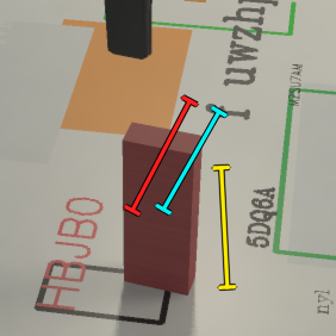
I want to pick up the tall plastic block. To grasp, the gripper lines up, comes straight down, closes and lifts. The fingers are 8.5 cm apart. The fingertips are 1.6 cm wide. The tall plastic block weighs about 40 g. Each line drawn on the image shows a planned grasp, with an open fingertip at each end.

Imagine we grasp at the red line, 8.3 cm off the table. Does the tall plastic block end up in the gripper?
Yes
